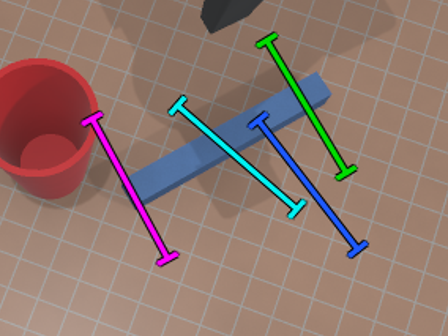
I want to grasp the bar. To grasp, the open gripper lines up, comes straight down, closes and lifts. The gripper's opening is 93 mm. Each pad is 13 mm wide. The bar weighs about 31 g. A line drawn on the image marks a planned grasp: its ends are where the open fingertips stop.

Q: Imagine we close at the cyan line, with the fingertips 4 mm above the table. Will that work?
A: Yes.
